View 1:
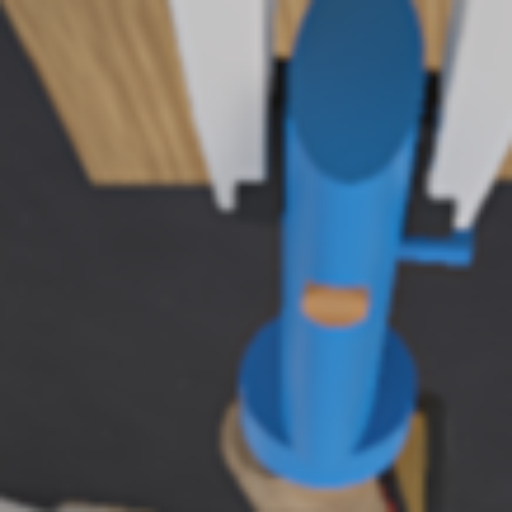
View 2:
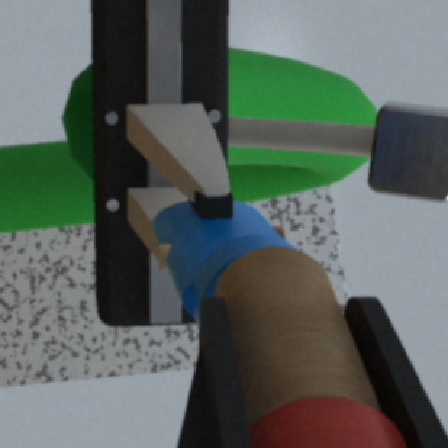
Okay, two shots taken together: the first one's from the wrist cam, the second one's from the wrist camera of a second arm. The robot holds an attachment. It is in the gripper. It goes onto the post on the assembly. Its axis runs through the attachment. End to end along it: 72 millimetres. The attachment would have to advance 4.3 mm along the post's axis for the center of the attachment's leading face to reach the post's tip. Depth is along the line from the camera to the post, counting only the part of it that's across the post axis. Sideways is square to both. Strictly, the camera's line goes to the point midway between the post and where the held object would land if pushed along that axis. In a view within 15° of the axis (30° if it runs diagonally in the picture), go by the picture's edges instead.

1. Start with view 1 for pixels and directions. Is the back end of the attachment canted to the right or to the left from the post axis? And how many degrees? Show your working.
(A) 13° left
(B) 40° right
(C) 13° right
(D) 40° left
Leading end at [325, 414]
50 mm back along its center line: [344, 205]
If it were straight, that would be at [252, 231]
The difference has a component of 94.8 px to the right
At about 8.14 px/mm, that's 94.8 / 8.14 = 11.6 mm
Its back end leans asin(11.6 / 50) = 13° that way, so its leading end points to the left
Answer: C
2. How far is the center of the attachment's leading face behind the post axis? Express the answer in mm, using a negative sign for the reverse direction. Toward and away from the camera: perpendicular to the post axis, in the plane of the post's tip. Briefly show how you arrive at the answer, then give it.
View 1: leading end at [325, 414], post at [285, 426]
View 2: leading end at [266, 314], post at [271, 293]
Let g be the gap along the axis, d the offset away from view 1's camera, and s the offset to the right in view 1
s ≈ 6.8 mm
In view 1 it looks -1.1 mm out along the axis: 0.48 g + 0.87 d - 0.03 s = -1.1
In view 2 it looks -2.0 mm across the axis (right is positive): -0.74 d - 0.67 s = -2.0
Solving: g = 4.4 mm, d = -3.5 mm
Answer: -3.5
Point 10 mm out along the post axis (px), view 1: [272, 398]
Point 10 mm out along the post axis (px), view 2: [264, 267]
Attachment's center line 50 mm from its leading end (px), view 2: [221, 244]
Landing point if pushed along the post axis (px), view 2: [269, 327]
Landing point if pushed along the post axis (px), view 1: [329, 425]
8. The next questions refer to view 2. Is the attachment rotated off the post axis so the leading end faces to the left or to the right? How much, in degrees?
Right, 8°
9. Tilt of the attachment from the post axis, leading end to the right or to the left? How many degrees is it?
Right, 8°
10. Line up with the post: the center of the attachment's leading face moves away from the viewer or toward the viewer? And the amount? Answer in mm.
Toward, 7.4 mm
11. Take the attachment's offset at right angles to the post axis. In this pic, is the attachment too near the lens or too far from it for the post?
Too far
